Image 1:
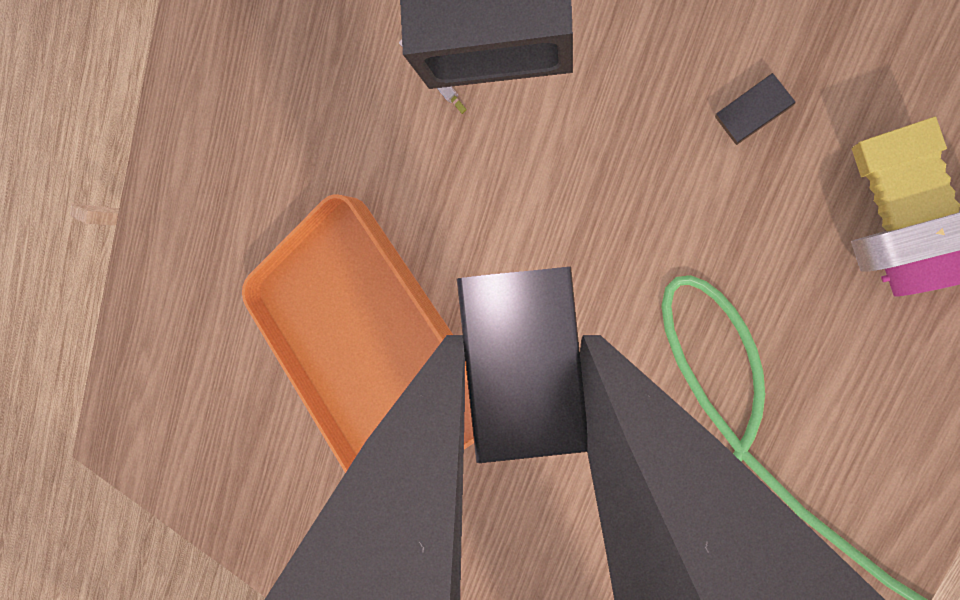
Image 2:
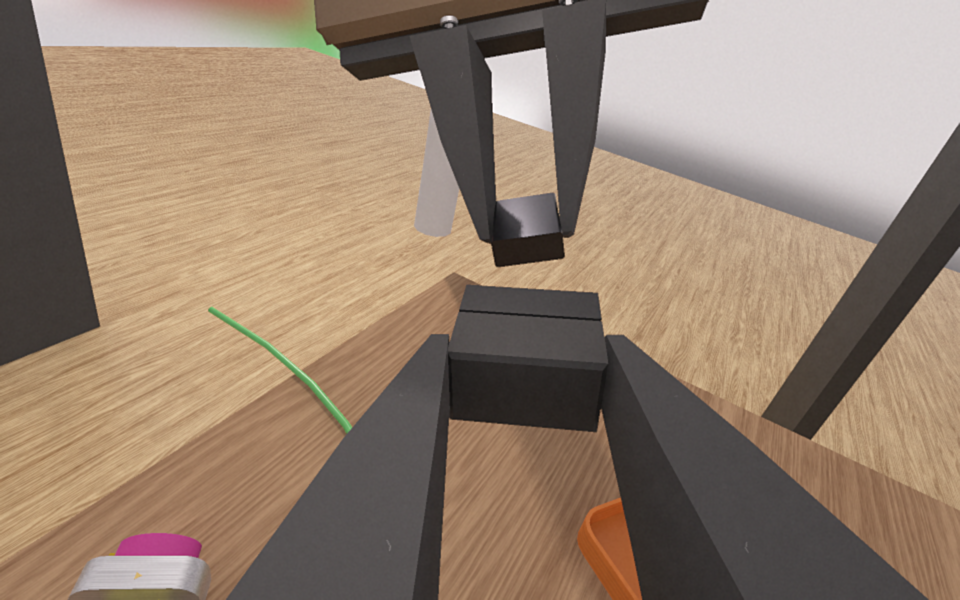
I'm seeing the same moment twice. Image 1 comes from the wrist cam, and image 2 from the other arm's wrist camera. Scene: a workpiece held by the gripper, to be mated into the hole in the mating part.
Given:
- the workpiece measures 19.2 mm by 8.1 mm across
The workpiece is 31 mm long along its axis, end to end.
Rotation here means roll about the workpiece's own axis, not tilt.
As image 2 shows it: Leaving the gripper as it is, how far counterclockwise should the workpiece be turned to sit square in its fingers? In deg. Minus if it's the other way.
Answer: 0
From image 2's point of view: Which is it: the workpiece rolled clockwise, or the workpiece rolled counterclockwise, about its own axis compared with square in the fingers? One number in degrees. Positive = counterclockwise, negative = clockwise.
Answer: 0
